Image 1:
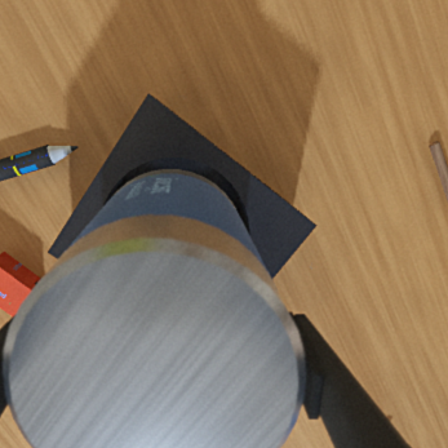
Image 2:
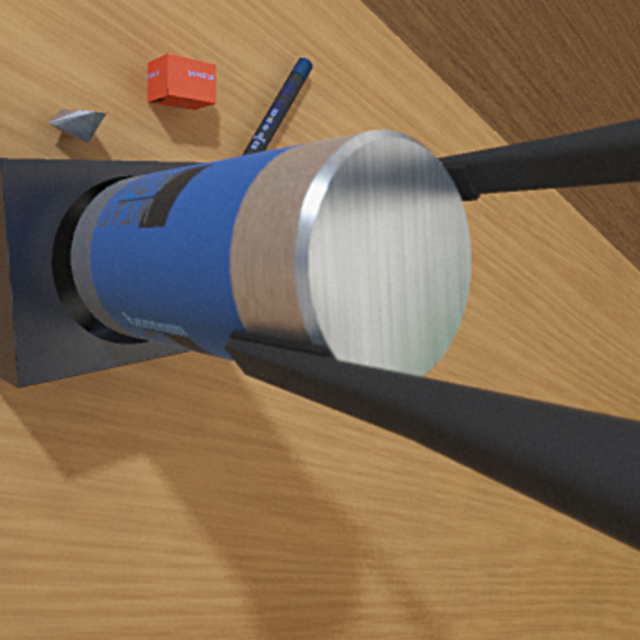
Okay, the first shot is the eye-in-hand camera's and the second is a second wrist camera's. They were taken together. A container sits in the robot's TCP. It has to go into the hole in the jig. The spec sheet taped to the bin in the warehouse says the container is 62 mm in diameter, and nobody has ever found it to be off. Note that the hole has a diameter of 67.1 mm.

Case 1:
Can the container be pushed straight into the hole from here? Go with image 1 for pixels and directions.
Yes. It's lined up and straight, so guide it straight in.
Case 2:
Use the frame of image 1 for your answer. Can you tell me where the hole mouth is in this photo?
(174, 236)
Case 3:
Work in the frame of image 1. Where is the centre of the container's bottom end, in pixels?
(171, 243)
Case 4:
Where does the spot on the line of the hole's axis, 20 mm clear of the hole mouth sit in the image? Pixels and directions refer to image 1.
(173, 247)
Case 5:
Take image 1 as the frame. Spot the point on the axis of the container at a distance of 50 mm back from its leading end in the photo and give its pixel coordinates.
(166, 279)
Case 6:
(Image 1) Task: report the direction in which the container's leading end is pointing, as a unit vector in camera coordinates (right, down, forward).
[0.00, -0.39, 0.92]
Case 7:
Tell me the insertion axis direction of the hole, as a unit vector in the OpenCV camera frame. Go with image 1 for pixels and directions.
[0.00, -0.38, 0.92]
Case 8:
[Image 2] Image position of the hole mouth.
(136, 260)
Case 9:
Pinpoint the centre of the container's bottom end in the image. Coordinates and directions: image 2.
(148, 256)
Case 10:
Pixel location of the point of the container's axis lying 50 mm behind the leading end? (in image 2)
(221, 258)
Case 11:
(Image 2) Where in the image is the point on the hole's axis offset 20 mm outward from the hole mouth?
(161, 261)
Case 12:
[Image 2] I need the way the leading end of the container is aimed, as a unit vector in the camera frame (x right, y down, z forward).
[-0.65, 0.00, 0.76]
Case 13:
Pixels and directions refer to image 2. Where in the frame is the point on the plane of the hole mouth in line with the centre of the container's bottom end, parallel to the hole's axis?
(137, 256)
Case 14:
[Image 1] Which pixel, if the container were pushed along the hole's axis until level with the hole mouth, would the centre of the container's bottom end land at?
(171, 238)
